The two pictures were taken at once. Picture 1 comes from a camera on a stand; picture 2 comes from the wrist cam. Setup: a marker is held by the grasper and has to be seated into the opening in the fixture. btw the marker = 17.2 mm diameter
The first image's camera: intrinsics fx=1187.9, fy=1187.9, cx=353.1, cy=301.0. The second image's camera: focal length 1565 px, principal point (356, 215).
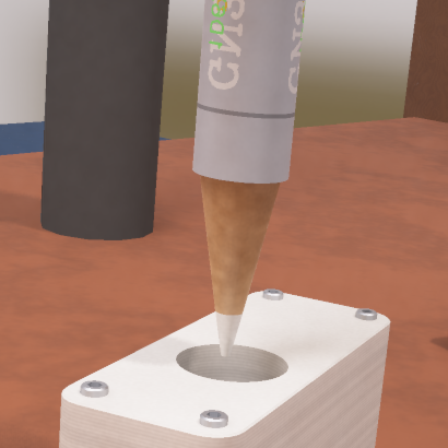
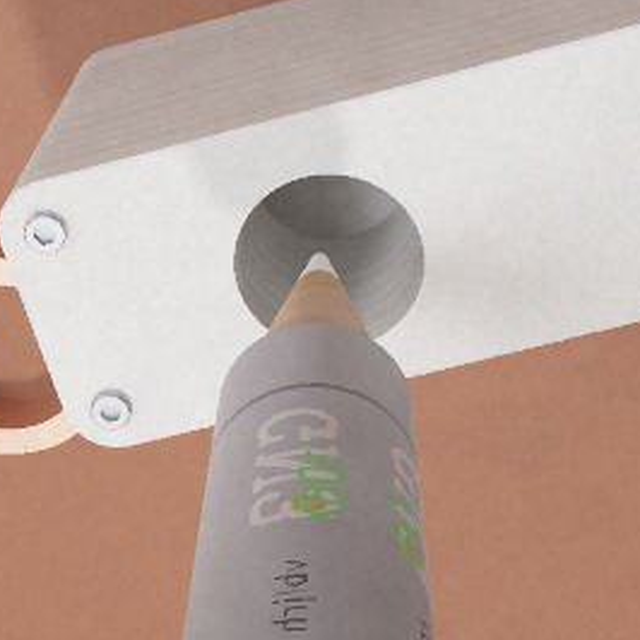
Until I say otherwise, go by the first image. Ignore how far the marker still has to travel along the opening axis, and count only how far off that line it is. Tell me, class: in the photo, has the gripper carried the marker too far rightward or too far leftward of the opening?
It has carried it too far leftward.
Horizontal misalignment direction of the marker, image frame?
left
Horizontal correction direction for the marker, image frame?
right
